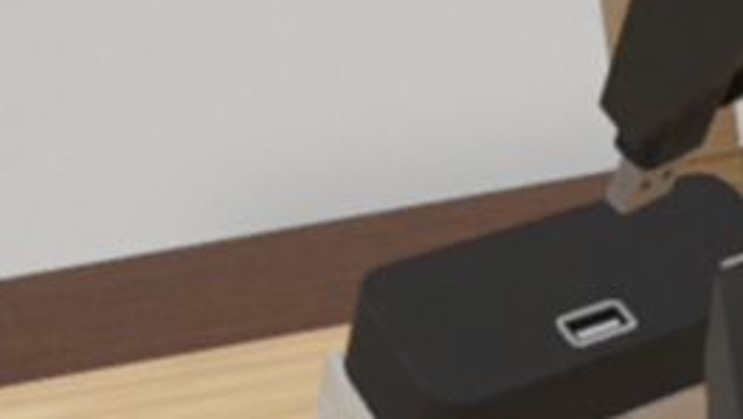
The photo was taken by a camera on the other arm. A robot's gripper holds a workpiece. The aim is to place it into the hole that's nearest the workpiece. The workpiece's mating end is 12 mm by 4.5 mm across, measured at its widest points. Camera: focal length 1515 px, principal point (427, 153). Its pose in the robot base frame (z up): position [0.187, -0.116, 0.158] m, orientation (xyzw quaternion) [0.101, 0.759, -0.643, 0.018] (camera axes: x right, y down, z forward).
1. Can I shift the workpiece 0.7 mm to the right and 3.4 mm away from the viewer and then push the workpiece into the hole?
Not yet. Twist the workpiece 8° clockwise, as seen from its rear end. Then make that move, and push it straight in.

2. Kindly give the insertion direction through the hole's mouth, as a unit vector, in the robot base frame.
[0.23, -0.54, -0.81]

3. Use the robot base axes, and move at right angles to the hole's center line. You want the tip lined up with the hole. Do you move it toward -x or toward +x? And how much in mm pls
-x, 2.3 mm

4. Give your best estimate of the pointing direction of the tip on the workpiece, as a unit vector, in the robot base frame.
[0.24, -0.57, -0.79]

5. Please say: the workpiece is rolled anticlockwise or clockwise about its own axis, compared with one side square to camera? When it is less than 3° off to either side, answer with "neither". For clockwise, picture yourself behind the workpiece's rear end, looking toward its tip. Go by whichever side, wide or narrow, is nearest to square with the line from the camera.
clockwise

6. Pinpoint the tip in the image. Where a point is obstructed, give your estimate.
(637, 195)

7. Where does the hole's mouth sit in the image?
(596, 322)

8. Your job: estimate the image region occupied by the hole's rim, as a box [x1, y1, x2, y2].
[561, 304, 631, 342]

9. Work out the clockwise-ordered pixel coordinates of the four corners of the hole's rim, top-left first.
(561, 322), (615, 304), (631, 323), (577, 342)

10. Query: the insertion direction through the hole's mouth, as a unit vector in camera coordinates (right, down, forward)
[-0.17, 0.75, 0.64]

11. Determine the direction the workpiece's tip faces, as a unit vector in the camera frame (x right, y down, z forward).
[-0.19, 0.72, 0.67]

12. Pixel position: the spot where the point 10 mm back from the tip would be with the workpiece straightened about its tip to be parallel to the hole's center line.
(653, 151)

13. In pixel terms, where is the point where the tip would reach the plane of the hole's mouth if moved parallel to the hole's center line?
(588, 333)
